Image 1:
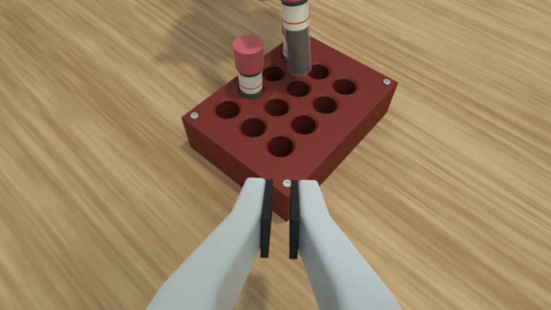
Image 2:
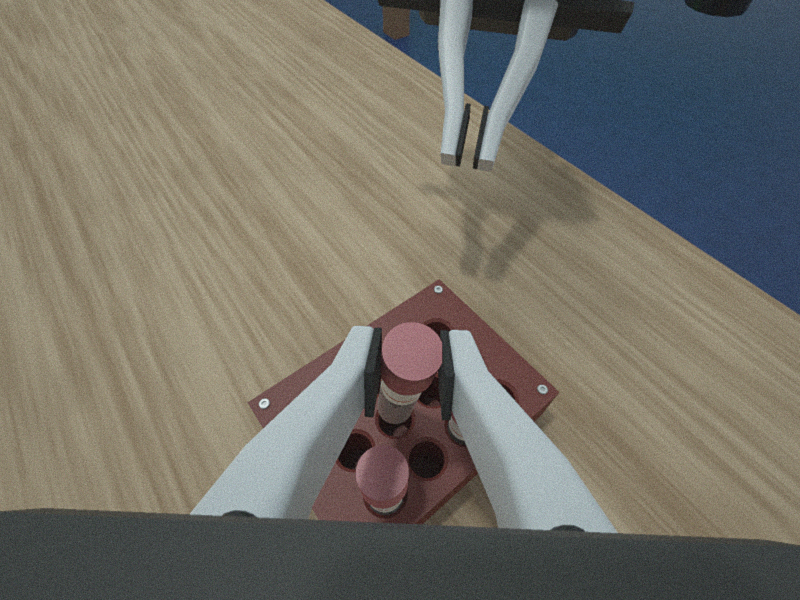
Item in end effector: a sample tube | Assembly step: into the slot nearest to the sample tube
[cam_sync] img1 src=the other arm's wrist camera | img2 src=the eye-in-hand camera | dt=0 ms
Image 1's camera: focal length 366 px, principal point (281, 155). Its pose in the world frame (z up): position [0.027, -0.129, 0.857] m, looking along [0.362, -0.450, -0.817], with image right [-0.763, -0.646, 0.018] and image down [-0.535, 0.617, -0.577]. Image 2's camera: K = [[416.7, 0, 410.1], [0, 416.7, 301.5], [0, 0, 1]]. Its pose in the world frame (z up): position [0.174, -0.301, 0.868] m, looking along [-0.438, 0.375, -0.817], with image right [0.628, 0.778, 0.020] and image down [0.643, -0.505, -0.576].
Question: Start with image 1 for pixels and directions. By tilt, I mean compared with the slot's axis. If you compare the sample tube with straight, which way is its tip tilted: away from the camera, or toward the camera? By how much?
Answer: Toward the camera, 5 degrees
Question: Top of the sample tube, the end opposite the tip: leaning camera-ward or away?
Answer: Away
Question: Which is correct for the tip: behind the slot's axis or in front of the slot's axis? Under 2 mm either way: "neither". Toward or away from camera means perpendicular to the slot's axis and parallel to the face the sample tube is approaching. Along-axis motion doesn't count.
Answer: neither
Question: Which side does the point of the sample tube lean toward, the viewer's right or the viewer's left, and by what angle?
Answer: The viewer's right, 7°
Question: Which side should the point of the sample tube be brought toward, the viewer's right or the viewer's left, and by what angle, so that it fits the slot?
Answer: The viewer's left, 7°
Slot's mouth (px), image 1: (298, 87)
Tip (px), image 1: (299, 70)
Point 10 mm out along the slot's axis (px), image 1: (299, 75)
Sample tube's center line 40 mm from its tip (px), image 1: (294, 5)
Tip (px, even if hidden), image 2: (394, 406)
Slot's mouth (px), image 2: (395, 418)
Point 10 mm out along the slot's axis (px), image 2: (394, 409)
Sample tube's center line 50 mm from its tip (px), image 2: (408, 364)
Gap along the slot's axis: 13.7 mm
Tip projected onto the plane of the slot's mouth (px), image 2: (395, 418)
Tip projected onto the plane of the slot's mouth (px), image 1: (298, 87)
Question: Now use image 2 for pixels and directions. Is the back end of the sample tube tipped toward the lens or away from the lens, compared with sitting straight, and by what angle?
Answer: Toward the lens, 7°
